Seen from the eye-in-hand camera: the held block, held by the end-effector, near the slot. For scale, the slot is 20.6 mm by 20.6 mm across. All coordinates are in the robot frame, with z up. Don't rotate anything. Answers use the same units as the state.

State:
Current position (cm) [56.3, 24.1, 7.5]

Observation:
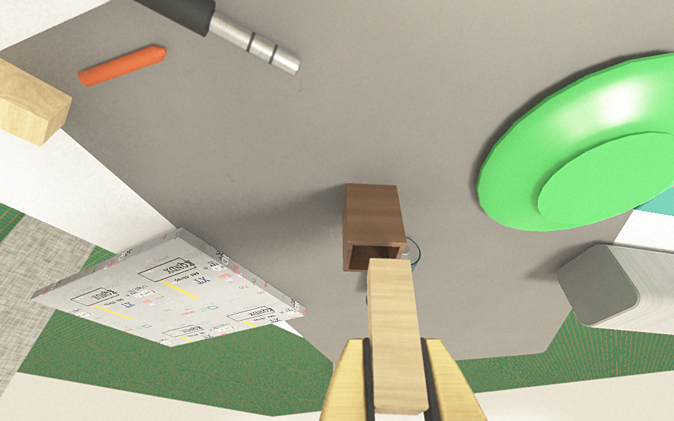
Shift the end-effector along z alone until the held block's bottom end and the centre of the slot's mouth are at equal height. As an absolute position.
[56.3, 24.1, 6.6]
